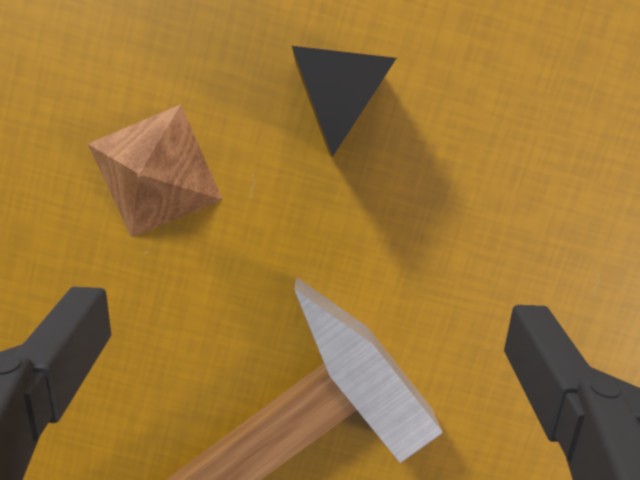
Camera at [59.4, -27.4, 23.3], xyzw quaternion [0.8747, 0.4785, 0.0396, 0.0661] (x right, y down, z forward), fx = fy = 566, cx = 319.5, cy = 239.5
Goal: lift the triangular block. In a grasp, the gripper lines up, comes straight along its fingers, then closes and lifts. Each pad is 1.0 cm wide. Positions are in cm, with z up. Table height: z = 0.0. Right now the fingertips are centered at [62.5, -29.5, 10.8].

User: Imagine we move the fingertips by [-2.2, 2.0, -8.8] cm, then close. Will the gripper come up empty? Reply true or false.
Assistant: true

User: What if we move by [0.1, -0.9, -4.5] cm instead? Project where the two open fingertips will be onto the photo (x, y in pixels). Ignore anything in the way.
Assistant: [141, 290] and [436, 302]

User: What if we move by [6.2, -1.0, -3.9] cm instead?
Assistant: [246, 457] and [536, 468]

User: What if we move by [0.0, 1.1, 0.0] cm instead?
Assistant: [150, 286] and [550, 303]

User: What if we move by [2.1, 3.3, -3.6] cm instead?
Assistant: [291, 277] and [601, 290]
